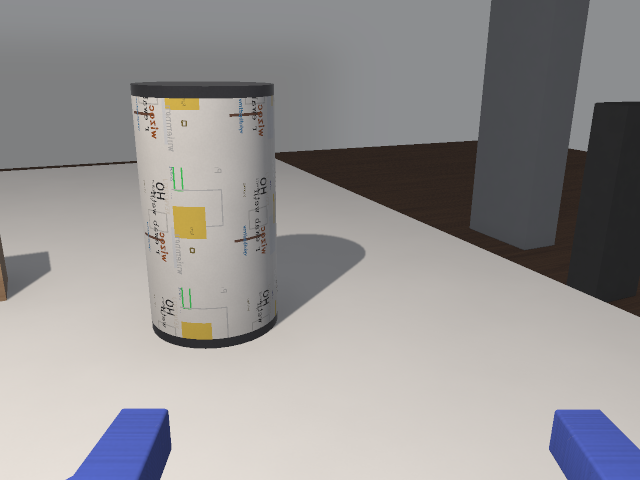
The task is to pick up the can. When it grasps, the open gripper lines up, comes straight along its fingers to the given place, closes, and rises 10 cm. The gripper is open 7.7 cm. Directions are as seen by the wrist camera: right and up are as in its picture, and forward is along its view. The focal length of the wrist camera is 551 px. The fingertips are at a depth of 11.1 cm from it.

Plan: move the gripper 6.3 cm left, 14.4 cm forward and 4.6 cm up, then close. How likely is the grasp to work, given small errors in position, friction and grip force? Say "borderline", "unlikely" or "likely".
unlikely

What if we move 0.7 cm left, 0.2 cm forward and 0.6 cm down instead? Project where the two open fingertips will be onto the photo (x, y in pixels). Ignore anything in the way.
(140, 457) and (514, 457)

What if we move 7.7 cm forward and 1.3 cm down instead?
(231, 390) and (456, 390)

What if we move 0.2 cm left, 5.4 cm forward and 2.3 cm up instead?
(211, 291) and (468, 292)
